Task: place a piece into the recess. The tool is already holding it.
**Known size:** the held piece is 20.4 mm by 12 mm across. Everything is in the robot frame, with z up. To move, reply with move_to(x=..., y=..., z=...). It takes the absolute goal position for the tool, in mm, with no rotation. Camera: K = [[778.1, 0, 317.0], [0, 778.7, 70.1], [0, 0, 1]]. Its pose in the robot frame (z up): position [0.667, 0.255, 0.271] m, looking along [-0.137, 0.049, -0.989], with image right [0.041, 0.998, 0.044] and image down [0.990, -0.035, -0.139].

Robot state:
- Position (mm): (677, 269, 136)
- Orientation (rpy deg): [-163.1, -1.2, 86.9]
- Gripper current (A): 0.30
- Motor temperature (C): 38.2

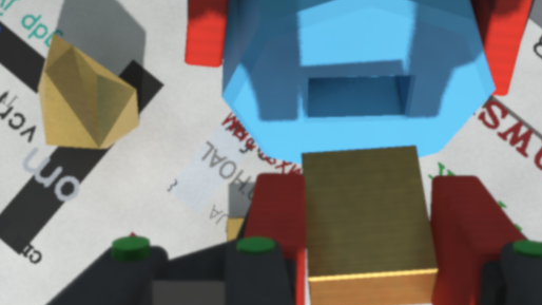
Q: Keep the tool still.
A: move_to(x=677, y=269, z=136)
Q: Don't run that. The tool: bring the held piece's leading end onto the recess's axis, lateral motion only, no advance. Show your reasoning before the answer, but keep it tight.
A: Now at (677, 269, 136)
Move by (5, 3, -7)
x: 677 + 5 = 682
y: 269 + 3 = 272
z: 136 - 7 = 129
Answer: move_to(x=682, y=272, z=129)
